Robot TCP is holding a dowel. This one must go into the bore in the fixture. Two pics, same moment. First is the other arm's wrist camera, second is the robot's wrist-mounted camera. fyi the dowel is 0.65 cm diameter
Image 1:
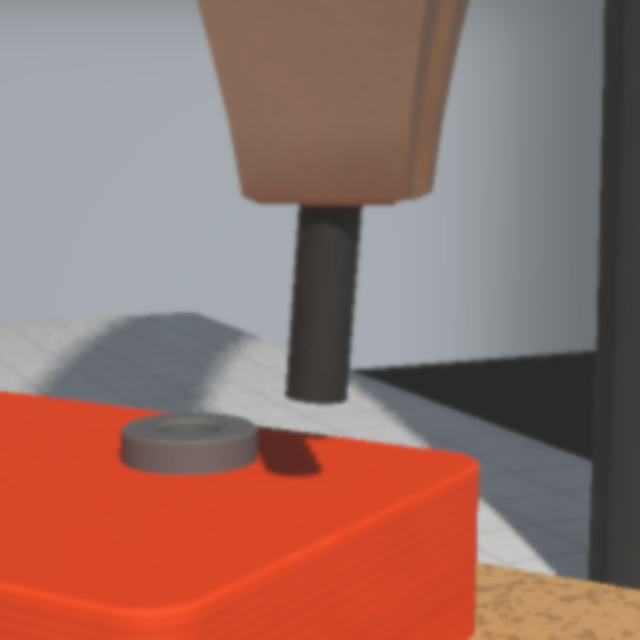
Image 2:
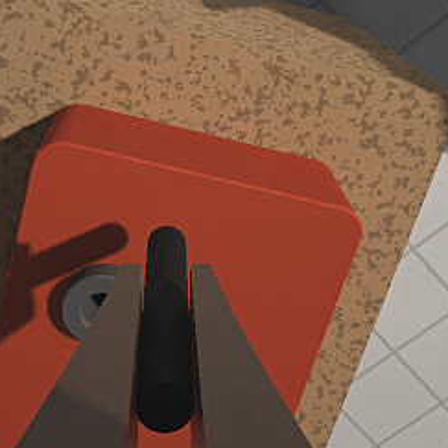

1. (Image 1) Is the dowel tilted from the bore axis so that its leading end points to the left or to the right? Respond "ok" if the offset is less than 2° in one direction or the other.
Left
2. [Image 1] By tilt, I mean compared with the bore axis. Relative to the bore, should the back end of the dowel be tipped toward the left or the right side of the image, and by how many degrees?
Toward the left side, 4 degrees
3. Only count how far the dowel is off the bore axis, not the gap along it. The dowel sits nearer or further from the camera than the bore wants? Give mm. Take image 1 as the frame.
Nearer, 18.0 mm.
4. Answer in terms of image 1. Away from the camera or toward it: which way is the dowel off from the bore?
toward
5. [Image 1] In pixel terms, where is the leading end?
(316, 397)
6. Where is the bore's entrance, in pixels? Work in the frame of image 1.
(189, 425)
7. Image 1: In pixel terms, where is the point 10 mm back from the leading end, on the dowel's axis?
(323, 302)
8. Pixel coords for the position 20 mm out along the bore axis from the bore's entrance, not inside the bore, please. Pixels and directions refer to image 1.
(187, 253)
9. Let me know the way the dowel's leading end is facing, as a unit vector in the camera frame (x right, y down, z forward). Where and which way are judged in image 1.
[-0.08, 0.98, 0.20]
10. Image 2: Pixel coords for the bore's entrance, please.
(102, 312)
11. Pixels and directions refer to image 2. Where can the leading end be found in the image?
(166, 243)
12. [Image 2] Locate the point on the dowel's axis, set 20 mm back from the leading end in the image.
(165, 317)
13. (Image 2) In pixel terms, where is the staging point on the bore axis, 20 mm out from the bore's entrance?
(87, 400)
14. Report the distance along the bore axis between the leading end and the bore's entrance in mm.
6.9 mm
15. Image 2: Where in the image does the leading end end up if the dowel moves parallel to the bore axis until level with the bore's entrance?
(166, 221)
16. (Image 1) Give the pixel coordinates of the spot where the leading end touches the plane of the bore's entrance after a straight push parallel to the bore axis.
(315, 461)
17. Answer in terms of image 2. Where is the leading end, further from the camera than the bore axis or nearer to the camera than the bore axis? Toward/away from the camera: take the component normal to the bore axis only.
Nearer
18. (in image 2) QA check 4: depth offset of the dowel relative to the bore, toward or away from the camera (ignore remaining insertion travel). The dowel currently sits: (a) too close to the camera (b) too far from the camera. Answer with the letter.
a
